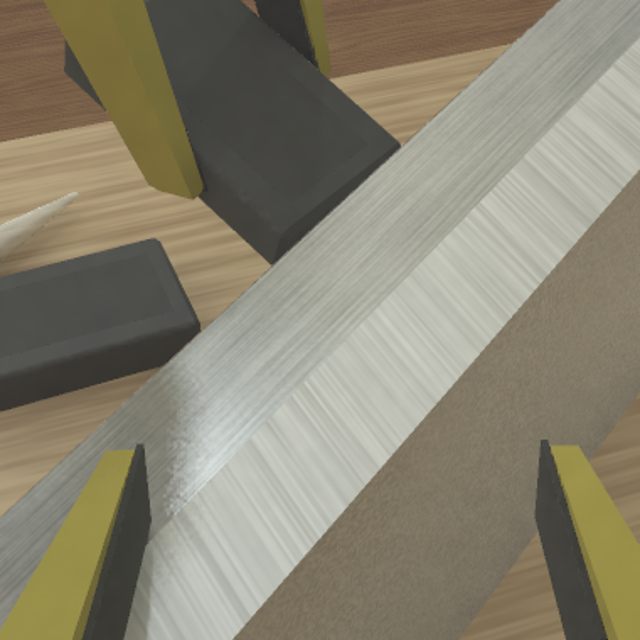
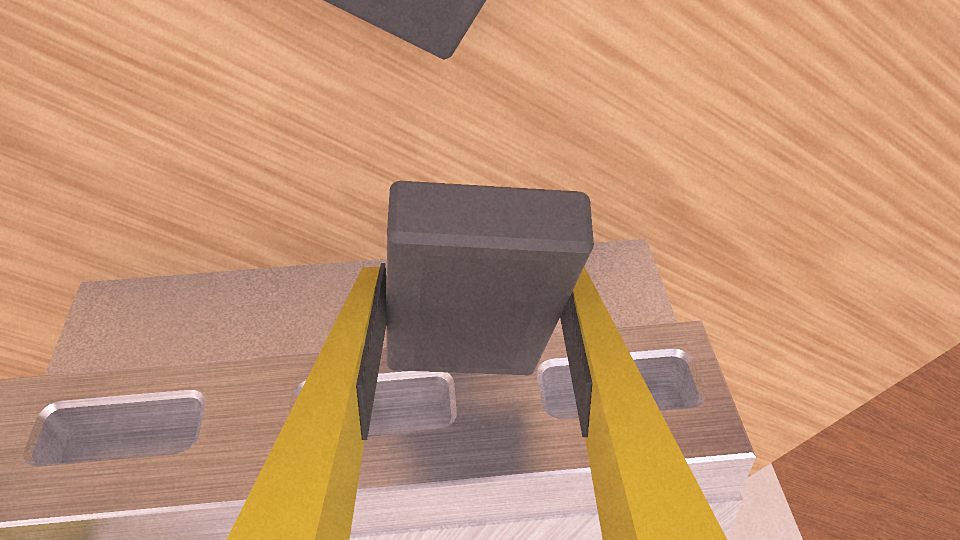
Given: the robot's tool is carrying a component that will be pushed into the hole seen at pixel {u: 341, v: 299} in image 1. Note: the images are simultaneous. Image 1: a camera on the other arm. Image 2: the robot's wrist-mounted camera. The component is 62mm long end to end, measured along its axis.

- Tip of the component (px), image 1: (342, 208)
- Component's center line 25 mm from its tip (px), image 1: (252, 126)
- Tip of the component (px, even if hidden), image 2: (461, 350)
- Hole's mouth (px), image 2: (372, 404)
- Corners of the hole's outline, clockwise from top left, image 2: (297, 384), (447, 372), (452, 424), (292, 438)
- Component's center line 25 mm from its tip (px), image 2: (471, 305)
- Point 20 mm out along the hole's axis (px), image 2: (362, 353)
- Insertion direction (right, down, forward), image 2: [0.02, 0.71, 0.70]
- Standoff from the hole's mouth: 16 mm
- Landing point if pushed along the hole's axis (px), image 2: (463, 389)
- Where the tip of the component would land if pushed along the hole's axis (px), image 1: (408, 240)
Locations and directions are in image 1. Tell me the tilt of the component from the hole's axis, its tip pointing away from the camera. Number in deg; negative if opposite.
9
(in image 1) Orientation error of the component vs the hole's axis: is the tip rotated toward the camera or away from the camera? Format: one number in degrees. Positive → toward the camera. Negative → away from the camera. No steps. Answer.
-9
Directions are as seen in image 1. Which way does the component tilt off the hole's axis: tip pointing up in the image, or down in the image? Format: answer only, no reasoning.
Down
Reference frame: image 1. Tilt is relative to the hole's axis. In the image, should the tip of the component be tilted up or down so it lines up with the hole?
up
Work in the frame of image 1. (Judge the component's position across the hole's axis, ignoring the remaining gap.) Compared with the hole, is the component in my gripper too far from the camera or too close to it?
It's too far from the camera.
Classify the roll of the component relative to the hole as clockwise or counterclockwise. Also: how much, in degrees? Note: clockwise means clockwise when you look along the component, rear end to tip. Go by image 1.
4° clockwise
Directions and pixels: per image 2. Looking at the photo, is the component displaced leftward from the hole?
No
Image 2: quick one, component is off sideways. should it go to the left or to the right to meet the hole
to the left
